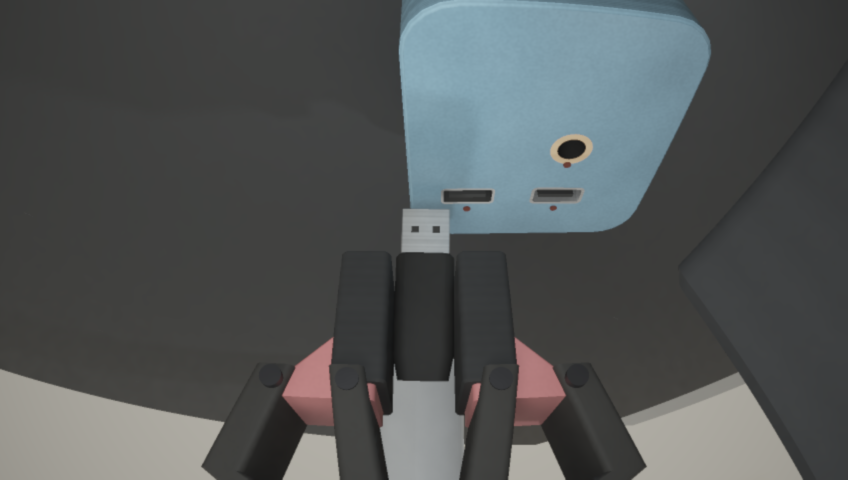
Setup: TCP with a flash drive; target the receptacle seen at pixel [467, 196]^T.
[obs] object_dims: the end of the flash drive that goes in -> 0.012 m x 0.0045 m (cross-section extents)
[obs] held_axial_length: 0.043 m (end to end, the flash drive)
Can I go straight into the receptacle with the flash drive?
Not yet. Tilt the flash drive's back end 2 deg to the right and 13 deg toward the viewer, pivoting on its leading end. Move the flash drive 10.9 mm to the right and 1.5 mm toward the viewer. Then slide it straight in.
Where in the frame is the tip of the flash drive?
(426, 211)
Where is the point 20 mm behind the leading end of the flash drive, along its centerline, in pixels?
(424, 287)
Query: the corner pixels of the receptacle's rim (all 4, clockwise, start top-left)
(443, 190), (492, 189), (491, 201), (443, 202)
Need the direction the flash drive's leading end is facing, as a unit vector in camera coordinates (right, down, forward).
[0.02, -0.95, 0.32]
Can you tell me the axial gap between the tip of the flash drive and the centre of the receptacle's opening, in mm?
3.4 mm
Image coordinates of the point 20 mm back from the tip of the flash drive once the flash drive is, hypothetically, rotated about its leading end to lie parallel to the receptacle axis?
(426, 280)
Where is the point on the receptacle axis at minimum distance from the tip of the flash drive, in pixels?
(468, 206)
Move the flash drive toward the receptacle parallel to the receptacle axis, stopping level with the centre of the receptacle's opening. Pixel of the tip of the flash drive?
(426, 200)
